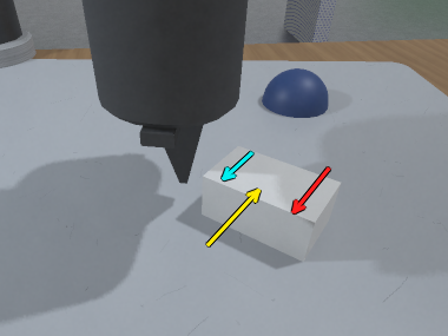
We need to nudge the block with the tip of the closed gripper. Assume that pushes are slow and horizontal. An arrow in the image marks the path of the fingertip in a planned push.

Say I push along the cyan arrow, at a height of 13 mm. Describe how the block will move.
It slides, and turns counterclockwise by about 30° (seen from above).
